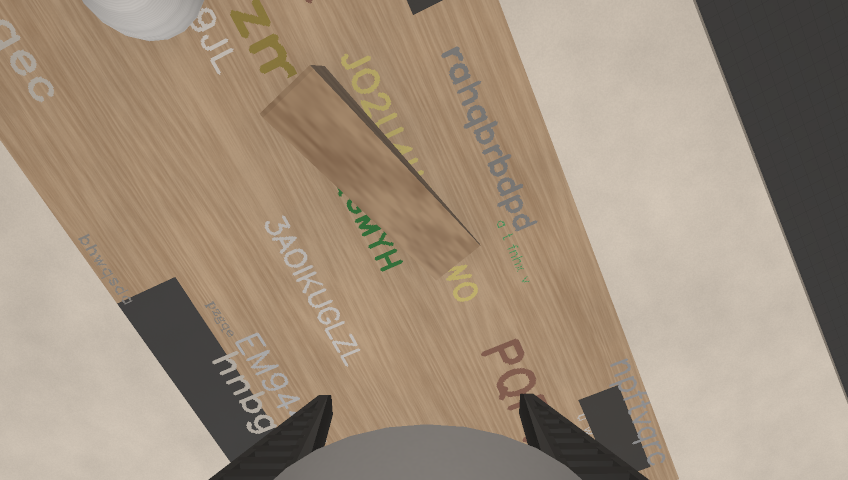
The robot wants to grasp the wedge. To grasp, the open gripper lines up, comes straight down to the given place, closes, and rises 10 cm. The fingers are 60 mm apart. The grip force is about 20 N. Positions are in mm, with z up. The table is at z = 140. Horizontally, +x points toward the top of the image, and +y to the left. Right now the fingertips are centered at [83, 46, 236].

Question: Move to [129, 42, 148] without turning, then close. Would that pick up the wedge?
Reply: No

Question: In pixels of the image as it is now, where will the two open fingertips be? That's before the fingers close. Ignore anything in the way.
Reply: [367, 200] and [497, 199]

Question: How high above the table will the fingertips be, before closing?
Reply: 8 mm

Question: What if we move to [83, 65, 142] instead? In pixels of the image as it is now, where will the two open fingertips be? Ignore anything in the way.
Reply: [326, 287] and [447, 286]

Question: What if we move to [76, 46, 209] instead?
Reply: [345, 376] and [505, 375]

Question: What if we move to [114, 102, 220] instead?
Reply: [165, 296] and [346, 295]
